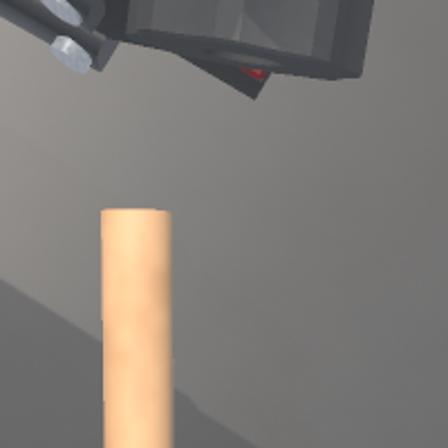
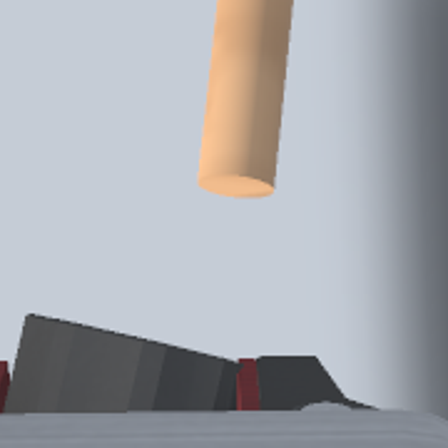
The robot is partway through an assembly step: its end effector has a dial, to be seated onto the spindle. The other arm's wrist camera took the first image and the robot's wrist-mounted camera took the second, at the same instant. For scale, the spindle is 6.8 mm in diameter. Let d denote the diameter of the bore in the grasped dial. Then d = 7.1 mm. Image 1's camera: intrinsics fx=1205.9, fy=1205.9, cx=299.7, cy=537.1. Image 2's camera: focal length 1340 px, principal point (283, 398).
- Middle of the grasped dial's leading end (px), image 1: (243, 58)
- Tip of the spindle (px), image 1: (136, 212)
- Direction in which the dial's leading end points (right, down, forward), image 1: [-0.16, 0.95, 0.28]
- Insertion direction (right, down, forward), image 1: [-0.01, 0.98, 0.18]
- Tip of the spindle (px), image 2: (235, 186)
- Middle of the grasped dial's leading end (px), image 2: (138, 339)
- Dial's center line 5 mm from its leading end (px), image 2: (126, 391)
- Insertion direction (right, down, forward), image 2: [0.10, -0.99, 0.13]
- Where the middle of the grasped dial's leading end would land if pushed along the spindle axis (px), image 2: (153, 206)
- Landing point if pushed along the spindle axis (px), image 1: (242, 207)

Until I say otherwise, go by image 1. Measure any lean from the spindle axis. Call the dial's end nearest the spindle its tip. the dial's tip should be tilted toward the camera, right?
yes

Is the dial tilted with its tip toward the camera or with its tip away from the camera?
It's tilted 7° with its tip away from the camera.

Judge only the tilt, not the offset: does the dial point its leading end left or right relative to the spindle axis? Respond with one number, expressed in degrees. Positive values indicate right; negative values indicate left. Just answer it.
-8

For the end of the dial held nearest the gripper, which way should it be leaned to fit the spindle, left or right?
left

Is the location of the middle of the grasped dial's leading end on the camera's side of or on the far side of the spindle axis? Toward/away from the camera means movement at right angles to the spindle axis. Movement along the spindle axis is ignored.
Camera's side

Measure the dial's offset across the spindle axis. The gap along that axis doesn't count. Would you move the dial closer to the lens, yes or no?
No

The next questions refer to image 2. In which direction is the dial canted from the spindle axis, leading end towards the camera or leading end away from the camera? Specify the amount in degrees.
8 degrees towards

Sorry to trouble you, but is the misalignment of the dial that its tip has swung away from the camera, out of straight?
No
